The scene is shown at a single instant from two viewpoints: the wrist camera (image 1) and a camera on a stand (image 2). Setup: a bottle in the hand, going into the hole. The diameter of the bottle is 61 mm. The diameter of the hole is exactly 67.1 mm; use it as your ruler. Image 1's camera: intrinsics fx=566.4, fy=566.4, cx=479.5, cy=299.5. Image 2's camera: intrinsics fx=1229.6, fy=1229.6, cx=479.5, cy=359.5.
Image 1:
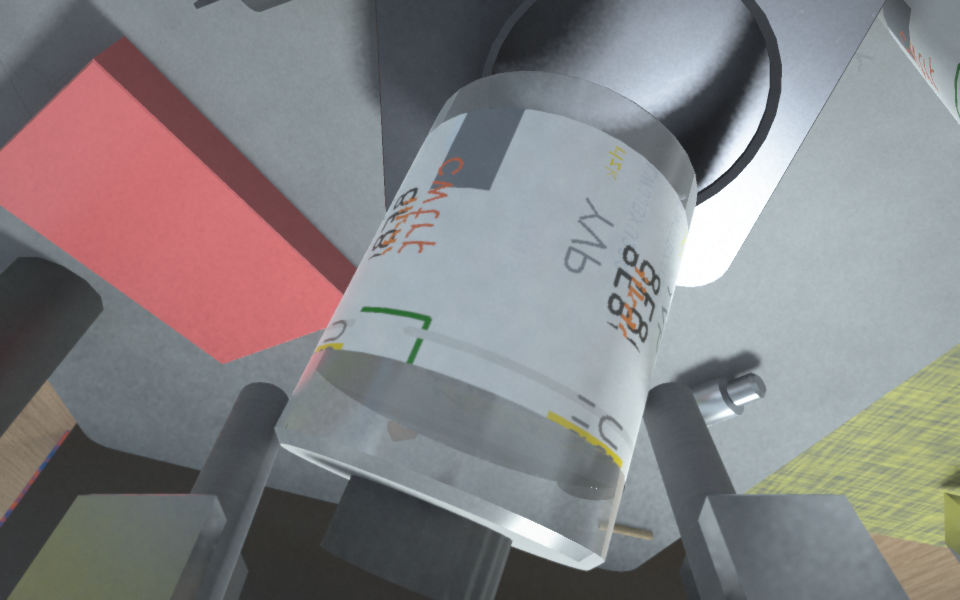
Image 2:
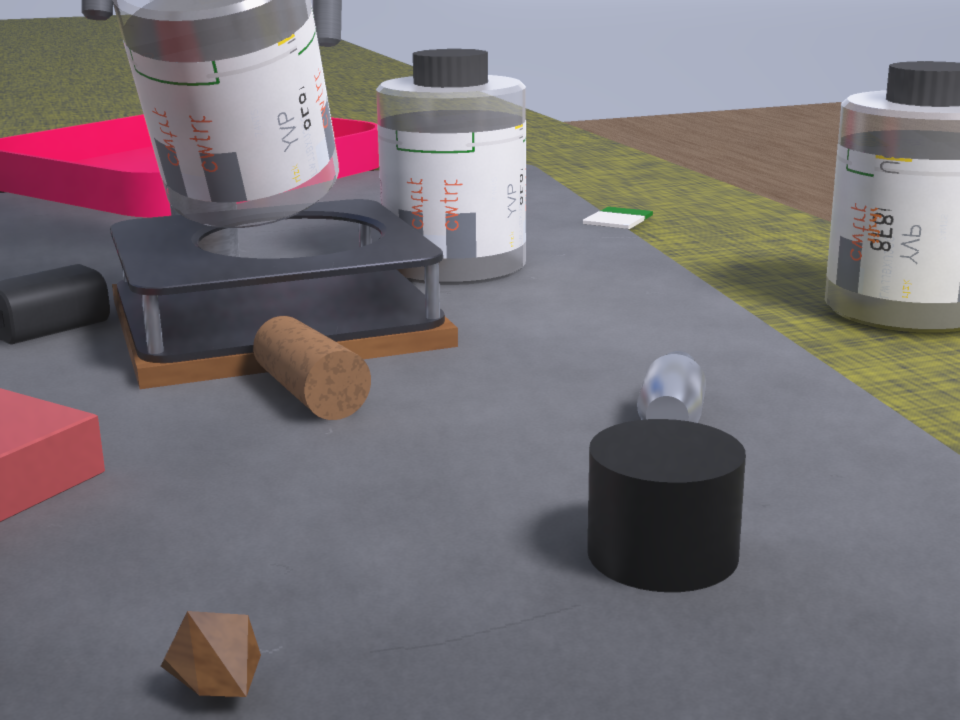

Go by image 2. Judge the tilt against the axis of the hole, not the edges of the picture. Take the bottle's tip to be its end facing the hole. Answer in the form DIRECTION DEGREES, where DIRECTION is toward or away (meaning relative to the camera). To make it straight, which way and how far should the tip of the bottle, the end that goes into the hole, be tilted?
toward 19

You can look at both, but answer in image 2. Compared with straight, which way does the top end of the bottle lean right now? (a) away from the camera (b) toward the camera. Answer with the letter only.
b

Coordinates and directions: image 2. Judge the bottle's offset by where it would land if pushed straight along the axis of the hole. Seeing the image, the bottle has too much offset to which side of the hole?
The left

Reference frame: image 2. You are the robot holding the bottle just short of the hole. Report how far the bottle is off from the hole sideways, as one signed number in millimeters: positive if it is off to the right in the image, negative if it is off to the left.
-11.5 mm

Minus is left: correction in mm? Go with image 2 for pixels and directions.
11.5 mm

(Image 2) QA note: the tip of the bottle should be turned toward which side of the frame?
Left

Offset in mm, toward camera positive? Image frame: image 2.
7.9 mm

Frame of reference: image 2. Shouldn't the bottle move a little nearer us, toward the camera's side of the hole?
No
